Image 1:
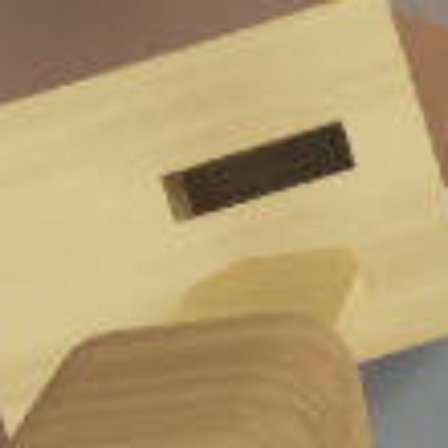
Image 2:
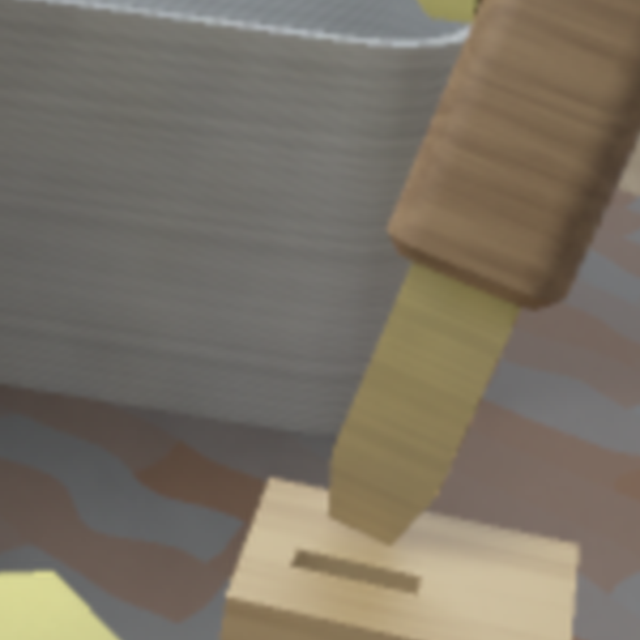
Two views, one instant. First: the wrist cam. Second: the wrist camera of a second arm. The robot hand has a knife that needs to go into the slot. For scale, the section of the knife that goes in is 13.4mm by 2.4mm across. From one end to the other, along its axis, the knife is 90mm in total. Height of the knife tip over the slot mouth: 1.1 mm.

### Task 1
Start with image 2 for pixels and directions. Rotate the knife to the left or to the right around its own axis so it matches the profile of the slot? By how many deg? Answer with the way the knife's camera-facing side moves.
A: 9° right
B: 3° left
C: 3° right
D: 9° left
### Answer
A
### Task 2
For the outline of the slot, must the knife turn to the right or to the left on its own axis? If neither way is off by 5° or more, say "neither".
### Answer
right
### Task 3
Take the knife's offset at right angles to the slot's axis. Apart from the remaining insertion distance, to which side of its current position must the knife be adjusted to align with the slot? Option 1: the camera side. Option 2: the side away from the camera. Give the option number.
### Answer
1
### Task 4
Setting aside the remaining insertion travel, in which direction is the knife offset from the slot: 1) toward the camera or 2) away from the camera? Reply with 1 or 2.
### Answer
2
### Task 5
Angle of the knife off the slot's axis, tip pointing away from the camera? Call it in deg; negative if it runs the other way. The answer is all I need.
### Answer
-13
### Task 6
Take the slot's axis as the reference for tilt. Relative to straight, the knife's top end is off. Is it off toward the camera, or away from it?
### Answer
away
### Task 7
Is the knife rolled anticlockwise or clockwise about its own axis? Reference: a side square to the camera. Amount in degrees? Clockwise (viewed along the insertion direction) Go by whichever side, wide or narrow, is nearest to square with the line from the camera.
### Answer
6° clockwise
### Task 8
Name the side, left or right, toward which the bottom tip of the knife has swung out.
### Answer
left
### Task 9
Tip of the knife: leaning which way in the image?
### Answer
Left
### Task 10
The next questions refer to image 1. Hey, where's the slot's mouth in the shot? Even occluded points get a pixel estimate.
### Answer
(258, 171)
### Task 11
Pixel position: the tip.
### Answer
(294, 259)
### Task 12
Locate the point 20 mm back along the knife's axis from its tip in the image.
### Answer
(250, 344)
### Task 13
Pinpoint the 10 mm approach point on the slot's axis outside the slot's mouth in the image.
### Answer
(250, 173)
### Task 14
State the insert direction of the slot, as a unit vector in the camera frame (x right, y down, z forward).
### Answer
[0.06, -0.05, 1.00]
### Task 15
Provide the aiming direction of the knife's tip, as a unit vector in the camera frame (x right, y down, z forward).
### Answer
[0.17, -0.32, 0.93]
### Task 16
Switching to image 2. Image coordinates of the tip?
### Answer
(360, 530)
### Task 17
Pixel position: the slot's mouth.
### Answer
(356, 571)
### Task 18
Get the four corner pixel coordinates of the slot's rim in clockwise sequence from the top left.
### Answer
(296, 548), (421, 576), (417, 595), (290, 566)
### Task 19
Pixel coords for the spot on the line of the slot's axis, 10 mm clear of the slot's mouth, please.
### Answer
(370, 500)
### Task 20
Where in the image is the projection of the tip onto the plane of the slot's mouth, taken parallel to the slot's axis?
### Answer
(358, 537)
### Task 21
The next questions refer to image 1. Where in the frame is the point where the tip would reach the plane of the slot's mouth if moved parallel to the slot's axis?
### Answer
(295, 258)
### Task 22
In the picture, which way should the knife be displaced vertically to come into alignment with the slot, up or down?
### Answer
Up
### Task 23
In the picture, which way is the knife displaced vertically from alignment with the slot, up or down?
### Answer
Down
